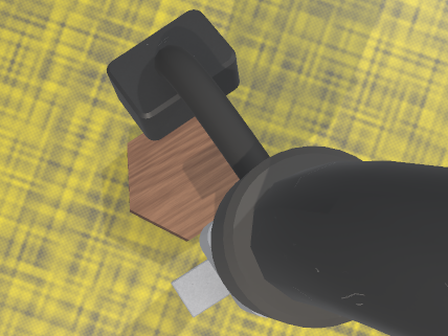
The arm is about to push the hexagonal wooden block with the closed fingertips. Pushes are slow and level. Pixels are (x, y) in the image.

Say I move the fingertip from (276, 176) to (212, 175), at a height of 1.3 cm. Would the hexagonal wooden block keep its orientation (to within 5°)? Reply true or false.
true
